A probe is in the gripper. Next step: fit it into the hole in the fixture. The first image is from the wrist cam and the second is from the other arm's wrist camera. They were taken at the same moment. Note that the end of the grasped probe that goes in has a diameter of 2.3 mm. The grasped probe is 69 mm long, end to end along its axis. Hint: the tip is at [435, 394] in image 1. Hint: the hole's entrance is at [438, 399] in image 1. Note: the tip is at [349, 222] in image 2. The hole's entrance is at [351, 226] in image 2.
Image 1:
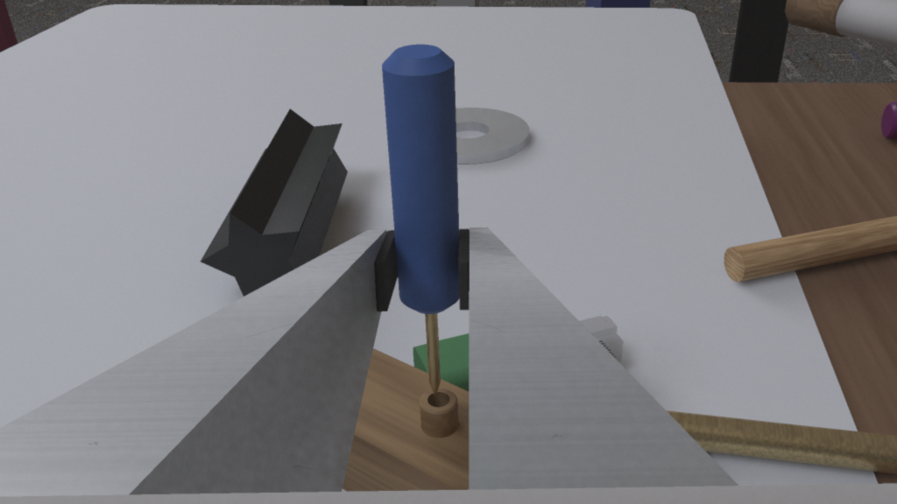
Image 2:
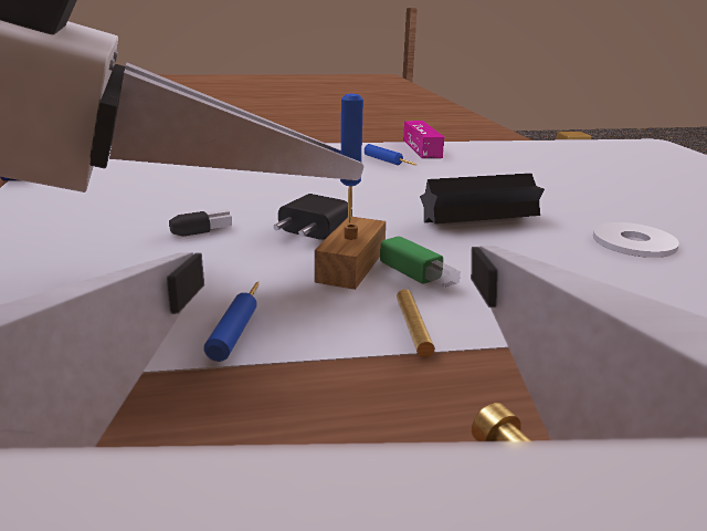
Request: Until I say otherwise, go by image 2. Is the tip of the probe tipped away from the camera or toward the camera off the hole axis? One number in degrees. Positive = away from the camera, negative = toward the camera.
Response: 0
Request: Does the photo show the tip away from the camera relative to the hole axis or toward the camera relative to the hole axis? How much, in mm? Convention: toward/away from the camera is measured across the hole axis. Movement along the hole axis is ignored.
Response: Away, 0.3 mm
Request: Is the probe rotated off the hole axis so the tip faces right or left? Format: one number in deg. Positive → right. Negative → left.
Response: 0
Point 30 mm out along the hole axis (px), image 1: [431, 273]
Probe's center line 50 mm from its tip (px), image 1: [423, 164]
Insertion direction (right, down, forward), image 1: [0.03, 0.86, 0.51]
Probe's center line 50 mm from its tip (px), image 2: [351, 132]
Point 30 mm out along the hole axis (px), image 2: [352, 173]
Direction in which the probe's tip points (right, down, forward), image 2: [-0.02, 0.91, 0.42]
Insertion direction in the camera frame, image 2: [-0.02, 0.91, 0.41]
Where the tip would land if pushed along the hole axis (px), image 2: [349, 225]
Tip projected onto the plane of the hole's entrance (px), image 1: [435, 401]
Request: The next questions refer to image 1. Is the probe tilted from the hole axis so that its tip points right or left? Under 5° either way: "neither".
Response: neither
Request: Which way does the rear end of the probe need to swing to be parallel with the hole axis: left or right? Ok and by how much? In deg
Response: 0°
